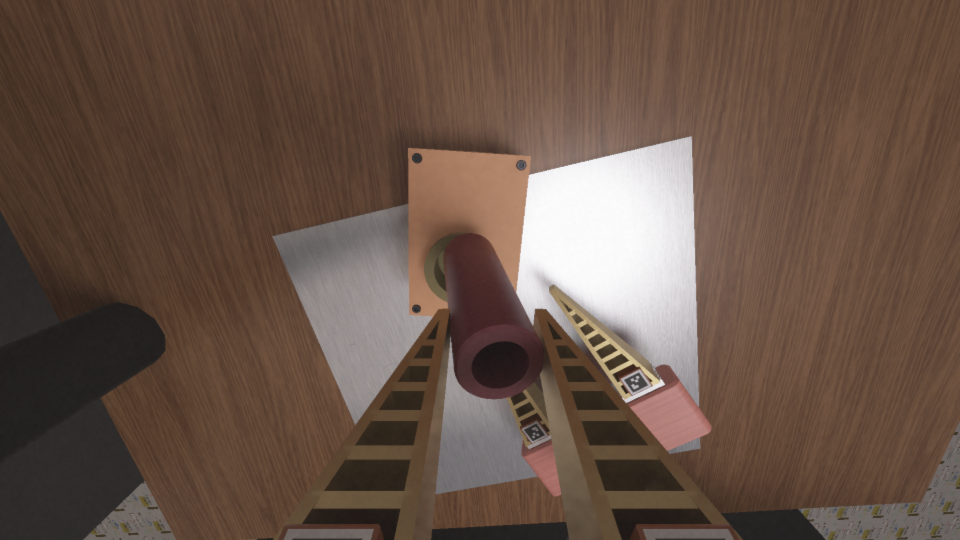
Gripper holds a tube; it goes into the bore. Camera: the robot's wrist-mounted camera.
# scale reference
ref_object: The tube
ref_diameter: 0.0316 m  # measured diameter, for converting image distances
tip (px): (469, 258)
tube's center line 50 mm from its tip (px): (480, 297)
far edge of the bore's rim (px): (457, 295)
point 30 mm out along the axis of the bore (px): (458, 288)
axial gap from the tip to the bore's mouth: 11.9 mm
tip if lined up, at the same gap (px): (460, 277)
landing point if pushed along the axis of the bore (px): (470, 252)
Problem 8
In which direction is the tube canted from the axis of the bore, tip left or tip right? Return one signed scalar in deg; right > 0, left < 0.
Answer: -8
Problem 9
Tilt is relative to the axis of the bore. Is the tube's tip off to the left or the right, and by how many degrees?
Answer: The left, 8°
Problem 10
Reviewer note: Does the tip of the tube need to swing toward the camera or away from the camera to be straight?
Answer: The tip needs to swing 4° away from the camera.
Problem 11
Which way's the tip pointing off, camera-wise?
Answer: Toward the camera.
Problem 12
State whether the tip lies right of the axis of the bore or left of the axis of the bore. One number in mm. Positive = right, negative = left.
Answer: 4.2
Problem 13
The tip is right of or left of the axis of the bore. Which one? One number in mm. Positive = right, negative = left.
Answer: 4.2
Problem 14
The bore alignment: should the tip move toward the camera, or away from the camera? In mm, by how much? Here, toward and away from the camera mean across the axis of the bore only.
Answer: away, 13.2 mm
